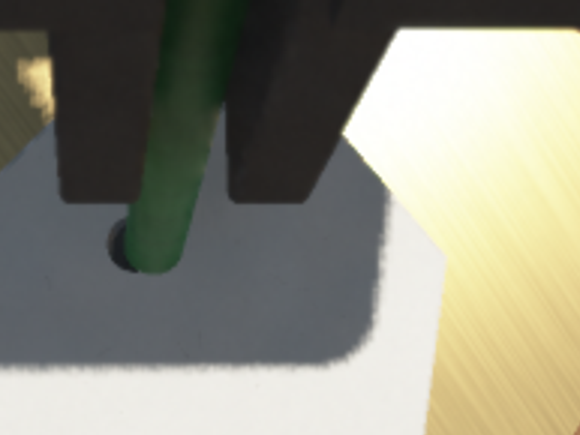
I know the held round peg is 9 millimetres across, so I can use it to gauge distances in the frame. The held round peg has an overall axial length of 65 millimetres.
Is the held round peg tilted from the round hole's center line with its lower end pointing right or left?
Left
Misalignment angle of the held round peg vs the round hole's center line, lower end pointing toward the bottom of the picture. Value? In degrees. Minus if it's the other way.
23
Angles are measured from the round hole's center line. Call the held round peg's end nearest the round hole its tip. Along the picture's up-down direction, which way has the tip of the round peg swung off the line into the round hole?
Downward
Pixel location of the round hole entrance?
(134, 244)
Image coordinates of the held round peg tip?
(153, 246)
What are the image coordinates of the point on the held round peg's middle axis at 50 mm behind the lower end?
(195, 18)
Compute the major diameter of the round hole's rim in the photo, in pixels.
57 px
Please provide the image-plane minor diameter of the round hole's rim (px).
55 px
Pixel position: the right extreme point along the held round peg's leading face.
(183, 247)
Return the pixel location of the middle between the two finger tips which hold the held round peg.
(181, 103)
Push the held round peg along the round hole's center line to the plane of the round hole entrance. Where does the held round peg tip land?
(153, 248)
